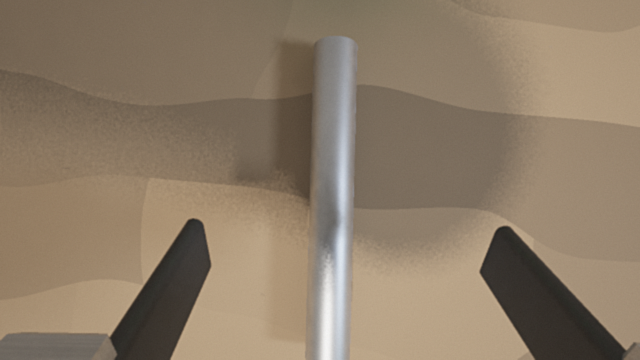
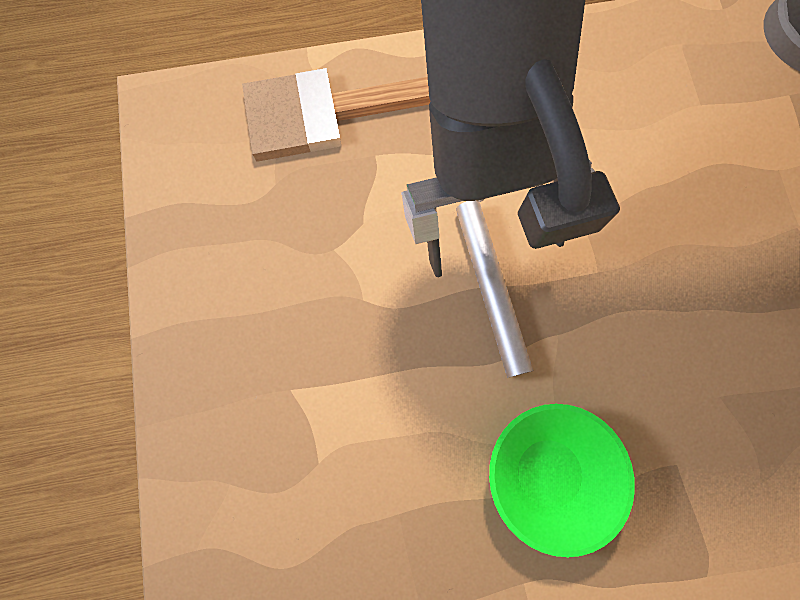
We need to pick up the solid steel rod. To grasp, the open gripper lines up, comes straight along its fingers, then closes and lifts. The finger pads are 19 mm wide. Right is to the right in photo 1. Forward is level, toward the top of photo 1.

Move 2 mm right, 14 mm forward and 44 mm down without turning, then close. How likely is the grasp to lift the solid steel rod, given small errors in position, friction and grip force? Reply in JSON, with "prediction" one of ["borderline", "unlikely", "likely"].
{"prediction": "likely"}

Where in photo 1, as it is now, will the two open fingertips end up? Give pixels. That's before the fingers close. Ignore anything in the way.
[250, 192] and [430, 196]

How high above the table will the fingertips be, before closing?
9 mm

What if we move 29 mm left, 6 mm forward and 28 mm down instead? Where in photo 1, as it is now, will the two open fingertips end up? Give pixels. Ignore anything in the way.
[158, 212] and [366, 217]

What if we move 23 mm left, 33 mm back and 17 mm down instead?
[158, 332] and [392, 336]
